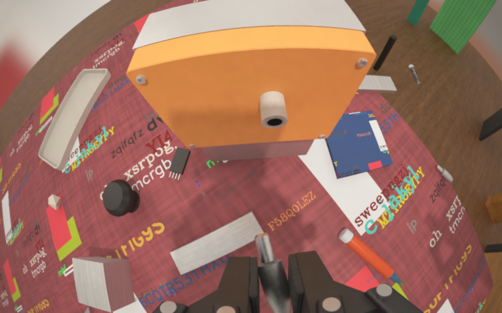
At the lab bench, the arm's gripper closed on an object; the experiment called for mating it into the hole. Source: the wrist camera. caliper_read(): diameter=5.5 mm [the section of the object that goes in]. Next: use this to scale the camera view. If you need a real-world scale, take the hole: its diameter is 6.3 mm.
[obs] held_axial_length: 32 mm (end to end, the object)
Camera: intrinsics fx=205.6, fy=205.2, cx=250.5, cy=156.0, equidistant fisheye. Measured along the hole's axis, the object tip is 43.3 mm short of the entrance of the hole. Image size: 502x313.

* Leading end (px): [261, 233]
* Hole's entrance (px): [274, 122]
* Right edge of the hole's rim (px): [282, 121]
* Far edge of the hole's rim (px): [274, 125]
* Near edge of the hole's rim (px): [274, 118]
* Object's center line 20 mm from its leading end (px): [275, 285]
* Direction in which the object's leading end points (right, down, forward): [-0.25, -0.91, 0.32]
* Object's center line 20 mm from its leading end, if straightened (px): [264, 287]
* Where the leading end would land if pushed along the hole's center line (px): [254, 124]
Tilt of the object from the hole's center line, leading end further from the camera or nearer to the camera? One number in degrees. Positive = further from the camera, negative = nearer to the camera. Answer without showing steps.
-2
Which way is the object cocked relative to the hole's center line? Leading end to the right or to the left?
Left
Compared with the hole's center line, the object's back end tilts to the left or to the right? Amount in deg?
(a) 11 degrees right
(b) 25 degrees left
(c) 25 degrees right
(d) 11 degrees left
a
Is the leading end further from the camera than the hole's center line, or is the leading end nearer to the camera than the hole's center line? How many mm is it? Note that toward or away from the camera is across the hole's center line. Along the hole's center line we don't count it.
0.1 mm further
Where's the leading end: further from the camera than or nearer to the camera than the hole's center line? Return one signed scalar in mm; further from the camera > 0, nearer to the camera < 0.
0.1
